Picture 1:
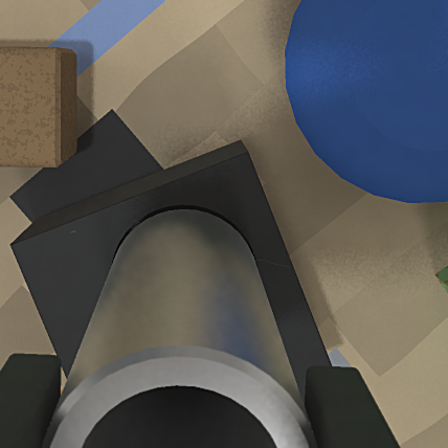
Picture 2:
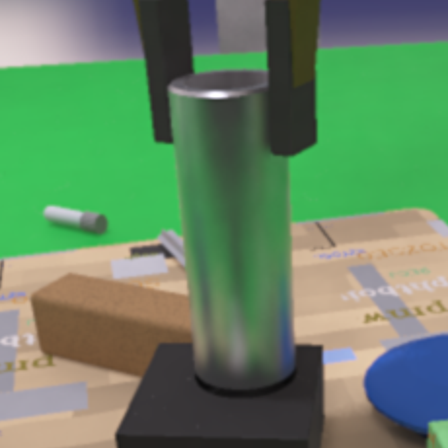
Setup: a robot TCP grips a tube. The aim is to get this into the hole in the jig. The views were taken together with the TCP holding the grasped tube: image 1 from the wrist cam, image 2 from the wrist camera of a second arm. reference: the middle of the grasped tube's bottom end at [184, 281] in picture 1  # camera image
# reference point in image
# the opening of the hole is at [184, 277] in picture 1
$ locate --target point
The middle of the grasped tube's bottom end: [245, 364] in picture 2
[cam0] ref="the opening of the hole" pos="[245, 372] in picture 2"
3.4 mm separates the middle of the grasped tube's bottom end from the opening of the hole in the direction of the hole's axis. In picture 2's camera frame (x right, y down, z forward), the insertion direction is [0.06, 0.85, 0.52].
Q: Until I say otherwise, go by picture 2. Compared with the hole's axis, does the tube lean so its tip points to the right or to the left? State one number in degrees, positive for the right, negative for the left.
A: 0
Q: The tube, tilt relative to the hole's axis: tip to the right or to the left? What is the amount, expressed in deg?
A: 0 deg
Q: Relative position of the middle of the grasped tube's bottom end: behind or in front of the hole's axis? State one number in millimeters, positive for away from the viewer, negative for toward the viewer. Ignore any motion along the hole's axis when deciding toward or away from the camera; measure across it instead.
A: 0
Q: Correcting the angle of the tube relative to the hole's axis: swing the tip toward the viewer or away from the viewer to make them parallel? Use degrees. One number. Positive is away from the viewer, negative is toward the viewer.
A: 0
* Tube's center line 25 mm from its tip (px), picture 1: [183, 313]
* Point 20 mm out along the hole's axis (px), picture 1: [183, 301]
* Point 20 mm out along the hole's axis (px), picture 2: [242, 320]
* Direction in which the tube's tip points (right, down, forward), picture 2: [0.05, 0.85, 0.52]
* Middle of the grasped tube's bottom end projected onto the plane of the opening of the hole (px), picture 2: [245, 373]
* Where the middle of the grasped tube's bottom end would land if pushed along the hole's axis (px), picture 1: [184, 278]
